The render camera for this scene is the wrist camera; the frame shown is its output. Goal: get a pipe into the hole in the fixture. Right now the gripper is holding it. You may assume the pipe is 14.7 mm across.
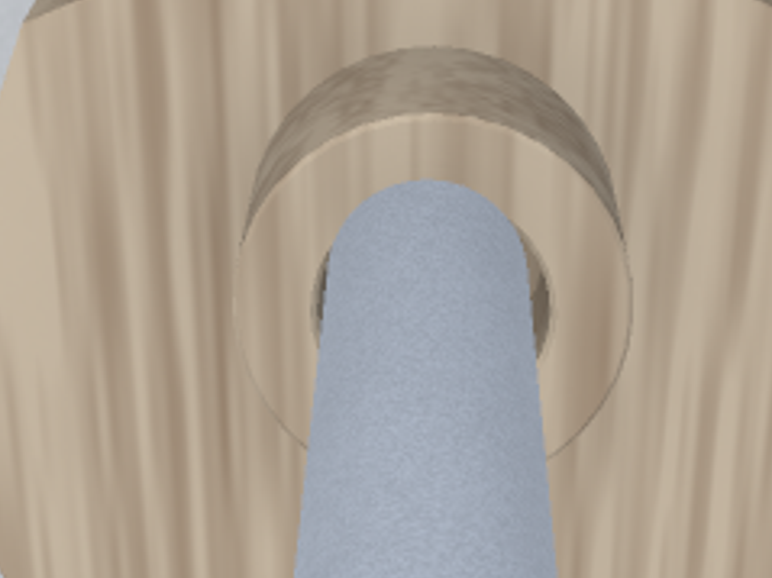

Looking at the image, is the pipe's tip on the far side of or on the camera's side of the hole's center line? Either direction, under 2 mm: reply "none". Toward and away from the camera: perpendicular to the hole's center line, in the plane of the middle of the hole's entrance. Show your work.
Tip at (427, 277), hole at (433, 314)
Gap along the axis ≈ 5.2 mm
Pushed straight in, it lands at (427, 252)
Its miss has a component of 62.6 px towards the camera
Scale that way ≈ 12.57 px/mm
Offset = 62.6 / 12.57 = 5.0 mm
Answer: Camera's side
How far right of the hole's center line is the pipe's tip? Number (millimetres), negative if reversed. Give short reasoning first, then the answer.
Tip at (427, 277), hole at (433, 314)
Gap along the axis ≈ 5.2 mm
Pushed straight in, it lands at (427, 252)
Its miss has a component of 6.0 px left
Scale that way ≈ 13.17 px/mm
Offset = 6.0 / 13.17 = 0.5 mm
Answer: -0.5
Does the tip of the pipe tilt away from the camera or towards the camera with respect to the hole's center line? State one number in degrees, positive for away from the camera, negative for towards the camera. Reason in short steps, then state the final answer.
If it were straight, the pipe would be seen about 21° from end-on
It's seen about 21° from end-on
Its tail end leans 21 - 21 = 0°
Answer: 0
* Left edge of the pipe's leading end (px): (327, 276)
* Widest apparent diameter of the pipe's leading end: 200 px
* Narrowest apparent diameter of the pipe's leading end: 189 px
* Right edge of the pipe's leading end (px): (527, 278)
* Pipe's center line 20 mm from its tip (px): (427, 388)
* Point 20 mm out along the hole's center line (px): (433, 424)
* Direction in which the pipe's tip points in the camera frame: [-0.02, -0.55, 0.84]
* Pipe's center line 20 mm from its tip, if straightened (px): (427, 388)
